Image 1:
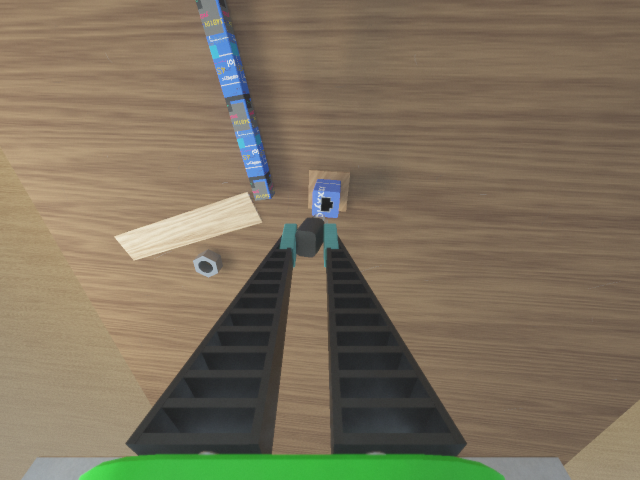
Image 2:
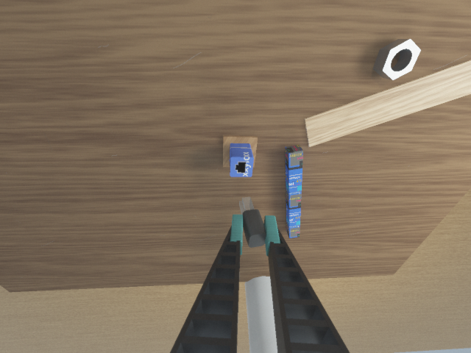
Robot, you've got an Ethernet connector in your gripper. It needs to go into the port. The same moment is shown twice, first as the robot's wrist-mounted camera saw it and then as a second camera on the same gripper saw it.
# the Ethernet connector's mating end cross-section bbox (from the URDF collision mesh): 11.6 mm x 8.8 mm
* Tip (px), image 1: [320, 222]
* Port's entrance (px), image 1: [325, 204]
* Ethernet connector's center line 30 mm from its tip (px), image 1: [308, 240]
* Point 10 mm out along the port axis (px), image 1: [324, 209]
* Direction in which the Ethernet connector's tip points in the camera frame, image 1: [0.23, -0.41, 0.89]
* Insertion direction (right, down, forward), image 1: [0.10, -0.51, 0.86]
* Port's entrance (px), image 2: [241, 167]
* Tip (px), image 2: [245, 201]
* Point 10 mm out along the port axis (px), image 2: [242, 173]
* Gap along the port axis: 43.6 mm
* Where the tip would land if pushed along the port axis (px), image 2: [241, 172]
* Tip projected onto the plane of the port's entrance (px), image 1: [325, 198]
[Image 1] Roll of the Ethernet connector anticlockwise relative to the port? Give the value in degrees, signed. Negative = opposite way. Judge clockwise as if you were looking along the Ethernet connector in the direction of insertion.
2.6
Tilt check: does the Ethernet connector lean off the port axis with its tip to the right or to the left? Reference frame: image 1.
Right
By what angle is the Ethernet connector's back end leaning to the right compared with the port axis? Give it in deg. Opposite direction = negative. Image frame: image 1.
-8.6
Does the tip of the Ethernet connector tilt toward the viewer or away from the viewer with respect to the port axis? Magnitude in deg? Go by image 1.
Away, 4.4°
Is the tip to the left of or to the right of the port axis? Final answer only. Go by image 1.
Left
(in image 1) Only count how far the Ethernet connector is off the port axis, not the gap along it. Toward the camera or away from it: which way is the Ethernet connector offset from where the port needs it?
Toward
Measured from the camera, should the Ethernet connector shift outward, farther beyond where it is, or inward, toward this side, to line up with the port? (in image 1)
Outward
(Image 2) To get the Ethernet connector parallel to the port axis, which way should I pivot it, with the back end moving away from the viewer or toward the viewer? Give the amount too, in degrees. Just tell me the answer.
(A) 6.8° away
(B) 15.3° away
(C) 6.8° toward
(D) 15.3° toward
C
